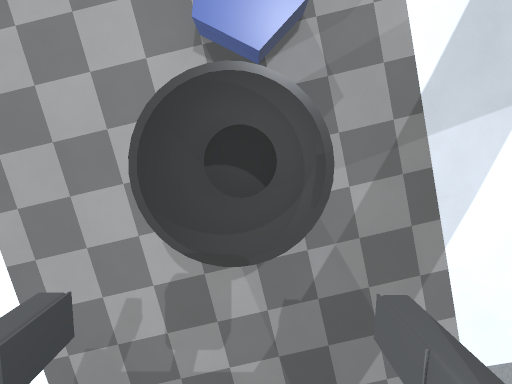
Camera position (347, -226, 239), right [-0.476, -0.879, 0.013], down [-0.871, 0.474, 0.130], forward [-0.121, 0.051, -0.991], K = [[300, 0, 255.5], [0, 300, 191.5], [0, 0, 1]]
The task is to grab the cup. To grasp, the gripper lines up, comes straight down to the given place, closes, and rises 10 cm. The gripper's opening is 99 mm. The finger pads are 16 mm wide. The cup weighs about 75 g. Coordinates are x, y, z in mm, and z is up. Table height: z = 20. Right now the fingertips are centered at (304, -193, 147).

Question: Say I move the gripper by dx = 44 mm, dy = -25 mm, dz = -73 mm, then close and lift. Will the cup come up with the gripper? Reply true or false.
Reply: true
